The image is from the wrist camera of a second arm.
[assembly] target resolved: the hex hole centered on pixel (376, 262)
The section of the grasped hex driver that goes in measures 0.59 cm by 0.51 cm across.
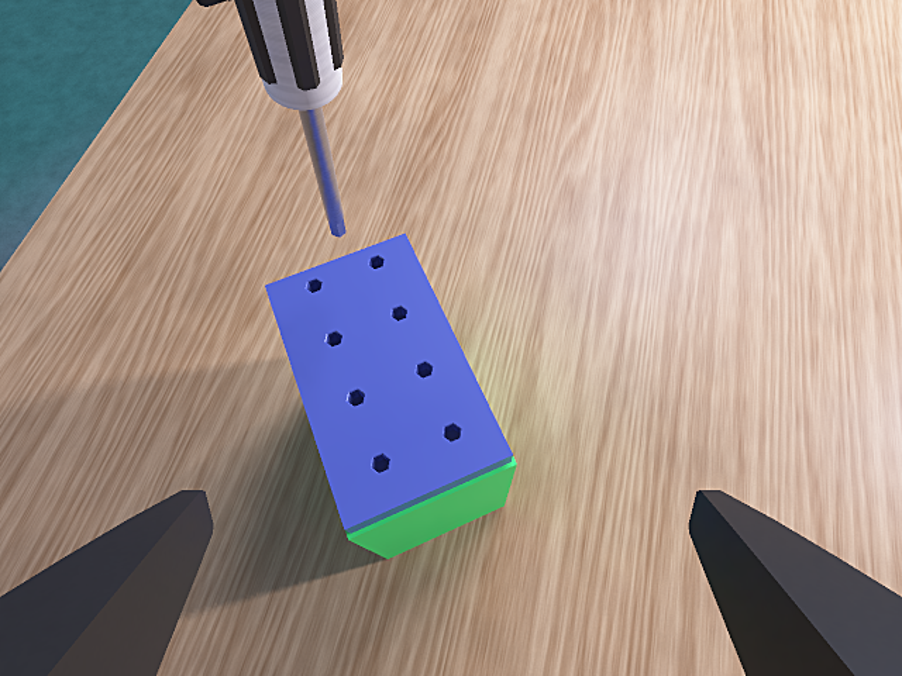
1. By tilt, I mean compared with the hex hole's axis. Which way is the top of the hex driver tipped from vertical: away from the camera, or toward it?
toward

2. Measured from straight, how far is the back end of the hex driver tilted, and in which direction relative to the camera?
10°, toward the camera

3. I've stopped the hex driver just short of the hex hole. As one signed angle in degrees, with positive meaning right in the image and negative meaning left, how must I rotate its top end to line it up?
-4°

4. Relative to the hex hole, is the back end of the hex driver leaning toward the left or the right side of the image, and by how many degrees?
Toward the right side, 4 degrees

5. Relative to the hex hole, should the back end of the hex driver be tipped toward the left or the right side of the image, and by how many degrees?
Toward the left side, 4 degrees

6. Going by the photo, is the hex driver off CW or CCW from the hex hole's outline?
It's off 20° CCW.

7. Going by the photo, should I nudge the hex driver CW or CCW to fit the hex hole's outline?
Nudge it 20° CW.

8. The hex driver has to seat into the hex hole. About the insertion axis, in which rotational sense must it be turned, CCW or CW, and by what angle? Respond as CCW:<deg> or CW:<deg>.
CW:20

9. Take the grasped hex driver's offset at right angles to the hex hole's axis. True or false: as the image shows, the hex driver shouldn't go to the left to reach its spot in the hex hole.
True

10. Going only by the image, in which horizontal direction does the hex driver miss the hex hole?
Leftward
